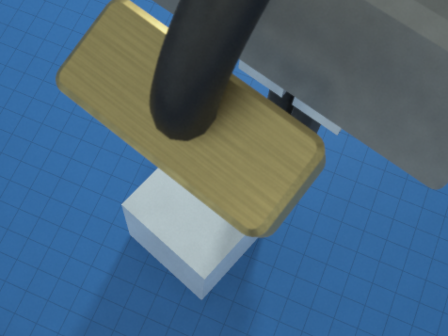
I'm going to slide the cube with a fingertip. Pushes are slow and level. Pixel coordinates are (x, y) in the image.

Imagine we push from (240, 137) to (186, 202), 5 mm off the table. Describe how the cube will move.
It slides, and turns counterclockwise by about 25° (seen from above).
